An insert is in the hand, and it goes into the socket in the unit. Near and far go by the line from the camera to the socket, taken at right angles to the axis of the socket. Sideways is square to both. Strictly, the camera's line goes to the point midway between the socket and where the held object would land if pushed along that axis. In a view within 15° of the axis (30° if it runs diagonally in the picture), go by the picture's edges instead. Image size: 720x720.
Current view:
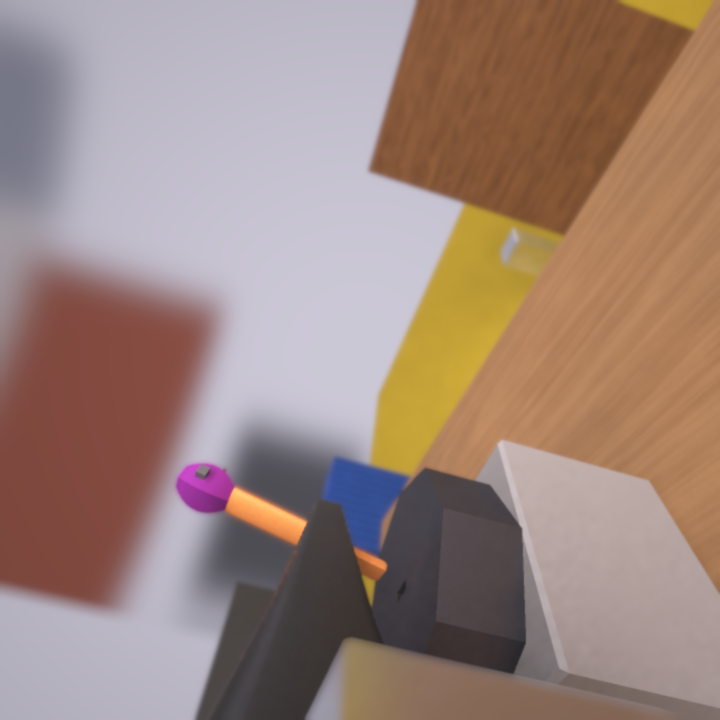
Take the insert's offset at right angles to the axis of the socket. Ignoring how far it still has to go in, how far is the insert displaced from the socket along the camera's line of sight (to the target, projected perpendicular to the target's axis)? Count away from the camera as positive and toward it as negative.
+3 mm
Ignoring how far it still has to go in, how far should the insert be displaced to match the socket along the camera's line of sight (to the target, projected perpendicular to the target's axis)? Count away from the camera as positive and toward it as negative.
-3 mm
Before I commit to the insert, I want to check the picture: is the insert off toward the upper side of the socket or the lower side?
It's off toward the upper side in the picture.
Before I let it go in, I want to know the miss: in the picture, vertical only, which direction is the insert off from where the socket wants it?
Up
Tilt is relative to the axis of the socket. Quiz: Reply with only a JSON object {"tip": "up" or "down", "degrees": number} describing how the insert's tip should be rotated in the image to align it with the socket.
{"tip": "up", "degrees": 11}
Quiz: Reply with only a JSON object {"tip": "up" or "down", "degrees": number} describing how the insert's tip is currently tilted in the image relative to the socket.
{"tip": "down", "degrees": 11}
